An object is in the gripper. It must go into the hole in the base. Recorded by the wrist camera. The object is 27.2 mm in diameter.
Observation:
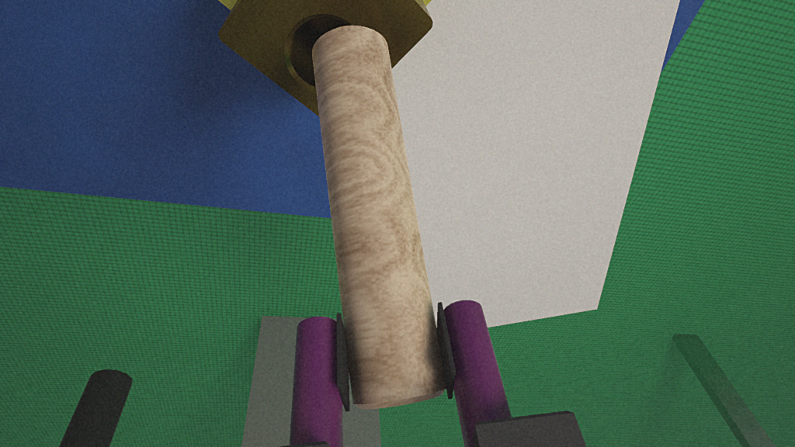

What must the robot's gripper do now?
Tilt the object's back end 7 deg to the left and 31 deg toward the viewer, pivoting on its leading end. Shift the object 9 mm to the left and 9 mm away from the viewer. Then push it straight in.
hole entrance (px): (326, 57)
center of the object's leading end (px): (349, 49)
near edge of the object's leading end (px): (353, 25)
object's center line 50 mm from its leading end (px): (368, 177)
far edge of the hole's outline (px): (326, 91)
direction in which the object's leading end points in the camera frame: [-0.16, -0.95, 0.28]
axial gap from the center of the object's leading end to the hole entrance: 14 mm
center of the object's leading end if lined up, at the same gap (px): (325, 72)
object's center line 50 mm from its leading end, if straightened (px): (352, 116)
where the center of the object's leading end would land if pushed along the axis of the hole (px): (349, 35)
